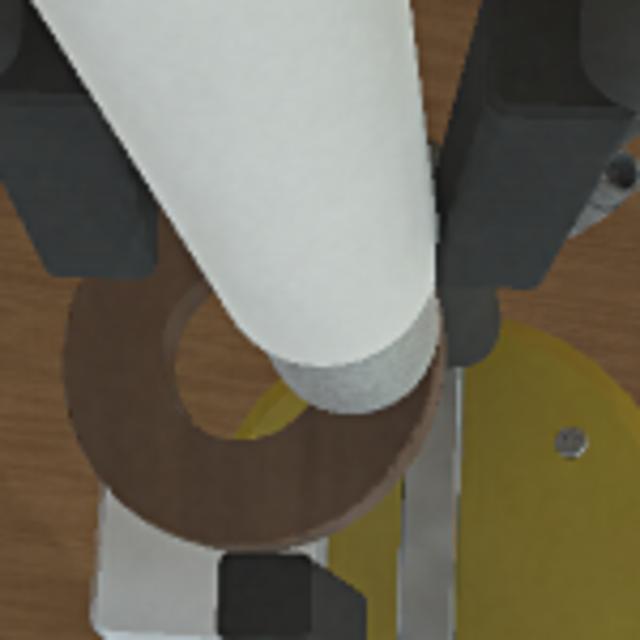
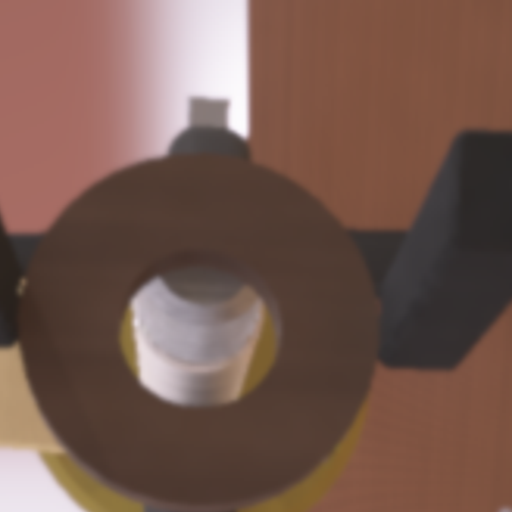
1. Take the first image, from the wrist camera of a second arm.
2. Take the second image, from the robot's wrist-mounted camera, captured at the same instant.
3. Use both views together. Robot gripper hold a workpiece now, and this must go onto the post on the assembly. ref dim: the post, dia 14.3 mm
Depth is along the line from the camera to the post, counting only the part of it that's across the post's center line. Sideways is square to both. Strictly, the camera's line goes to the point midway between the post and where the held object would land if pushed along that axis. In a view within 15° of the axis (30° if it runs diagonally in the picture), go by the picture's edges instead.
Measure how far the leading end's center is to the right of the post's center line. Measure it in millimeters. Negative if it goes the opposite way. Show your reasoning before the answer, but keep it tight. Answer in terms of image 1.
Leading end at (243, 352), post at (354, 333)
Gap along the axis ≈ 5.1 mm
Pushed straight on, it lands at (233, 338)
Its miss has a component of 109.9 px to the left
Scale that way ≈ 11.91 px/mm
Offset = 109.9 / 11.91 = 9.2 mm
Answer: -9.2

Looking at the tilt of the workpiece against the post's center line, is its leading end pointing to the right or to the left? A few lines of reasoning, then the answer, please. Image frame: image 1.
Leading end at (243, 352)
10 mm back along its center line: (272, 376)
If it were straight, that would be at (259, 377)
The difference has a component of 11.9 px to the right
At about 10.69 px/mm, that's 11.9 / 10.69 = 1.1 mm
Its tail end leans asin(1.1 / 10) = 6° that way, so its leading end points to the left
Answer: Left
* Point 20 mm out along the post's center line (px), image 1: (373, 384)
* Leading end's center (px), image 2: (198, 342)
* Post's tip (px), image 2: (204, 252)
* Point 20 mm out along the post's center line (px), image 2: (211, 186)
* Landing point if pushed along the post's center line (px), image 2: (197, 353)

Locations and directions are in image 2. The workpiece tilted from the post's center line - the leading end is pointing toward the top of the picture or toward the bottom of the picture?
Down

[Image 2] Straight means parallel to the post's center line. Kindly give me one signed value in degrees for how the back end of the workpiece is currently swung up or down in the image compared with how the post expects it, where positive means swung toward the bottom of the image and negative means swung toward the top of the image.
-7°
